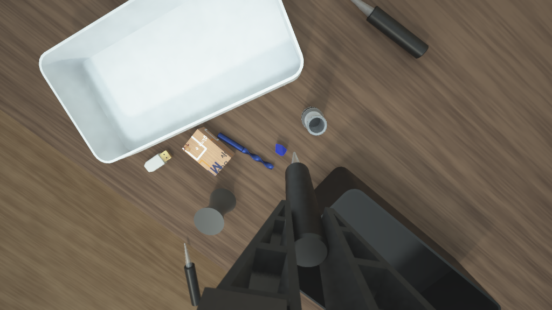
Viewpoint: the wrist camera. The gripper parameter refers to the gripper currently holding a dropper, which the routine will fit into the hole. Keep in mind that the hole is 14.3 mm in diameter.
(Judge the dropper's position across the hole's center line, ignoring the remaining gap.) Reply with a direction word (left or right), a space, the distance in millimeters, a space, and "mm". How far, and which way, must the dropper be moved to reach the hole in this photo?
right 20 mm
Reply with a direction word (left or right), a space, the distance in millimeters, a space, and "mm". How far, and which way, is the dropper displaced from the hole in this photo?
left 20 mm
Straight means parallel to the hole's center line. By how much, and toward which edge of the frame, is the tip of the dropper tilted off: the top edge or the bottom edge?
4° toward the top edge
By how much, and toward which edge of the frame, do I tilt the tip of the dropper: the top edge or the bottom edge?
4° toward the bottom edge
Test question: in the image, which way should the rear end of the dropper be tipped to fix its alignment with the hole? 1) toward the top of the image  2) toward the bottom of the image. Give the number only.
1
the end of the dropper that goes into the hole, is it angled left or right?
left
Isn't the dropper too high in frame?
No
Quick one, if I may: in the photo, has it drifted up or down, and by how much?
Down, 18 mm
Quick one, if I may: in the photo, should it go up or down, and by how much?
Up, 18 mm
